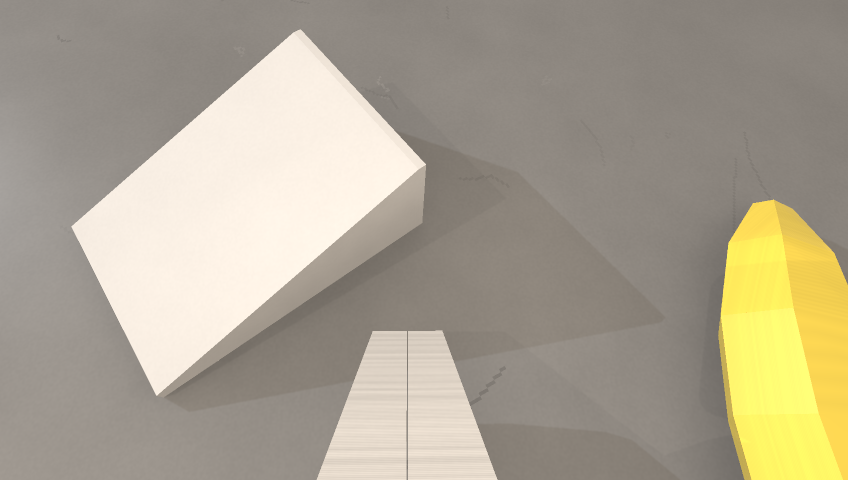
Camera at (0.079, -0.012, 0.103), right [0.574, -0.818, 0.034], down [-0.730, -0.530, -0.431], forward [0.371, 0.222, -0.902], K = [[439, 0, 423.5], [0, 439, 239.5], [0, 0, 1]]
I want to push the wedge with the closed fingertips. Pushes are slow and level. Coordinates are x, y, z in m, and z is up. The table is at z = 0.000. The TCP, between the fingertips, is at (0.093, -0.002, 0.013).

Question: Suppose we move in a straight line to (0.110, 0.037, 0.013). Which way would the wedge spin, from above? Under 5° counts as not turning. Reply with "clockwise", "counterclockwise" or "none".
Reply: counterclockwise

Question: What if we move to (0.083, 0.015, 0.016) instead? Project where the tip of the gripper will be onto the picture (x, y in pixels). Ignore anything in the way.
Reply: (306, 342)
